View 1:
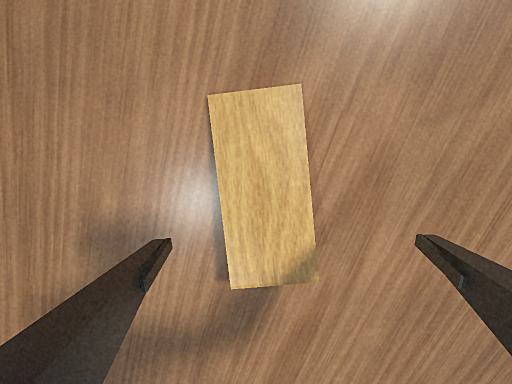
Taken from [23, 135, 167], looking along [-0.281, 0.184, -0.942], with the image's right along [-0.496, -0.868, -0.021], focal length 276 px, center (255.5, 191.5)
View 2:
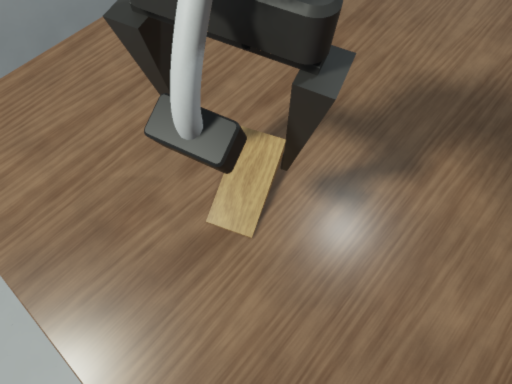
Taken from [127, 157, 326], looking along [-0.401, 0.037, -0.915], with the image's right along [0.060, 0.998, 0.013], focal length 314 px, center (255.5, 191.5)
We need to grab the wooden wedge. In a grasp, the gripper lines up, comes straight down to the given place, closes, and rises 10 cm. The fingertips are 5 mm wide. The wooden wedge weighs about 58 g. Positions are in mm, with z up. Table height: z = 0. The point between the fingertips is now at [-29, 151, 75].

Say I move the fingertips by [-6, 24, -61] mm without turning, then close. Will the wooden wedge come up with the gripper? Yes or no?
Yes
